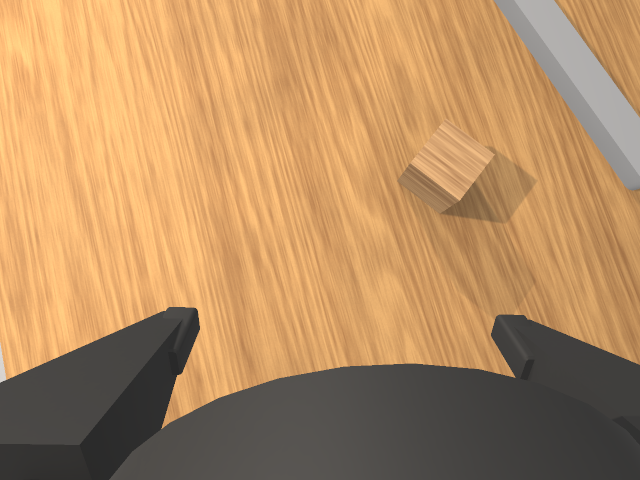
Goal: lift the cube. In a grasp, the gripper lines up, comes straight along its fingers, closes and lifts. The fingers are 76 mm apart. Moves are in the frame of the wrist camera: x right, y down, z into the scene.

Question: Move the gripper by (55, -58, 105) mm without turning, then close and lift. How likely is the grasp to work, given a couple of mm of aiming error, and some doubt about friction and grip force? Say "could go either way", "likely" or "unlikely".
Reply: likely

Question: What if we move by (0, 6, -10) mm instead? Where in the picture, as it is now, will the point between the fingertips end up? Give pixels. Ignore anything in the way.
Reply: (350, 354)

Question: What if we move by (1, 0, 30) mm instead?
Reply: (345, 303)
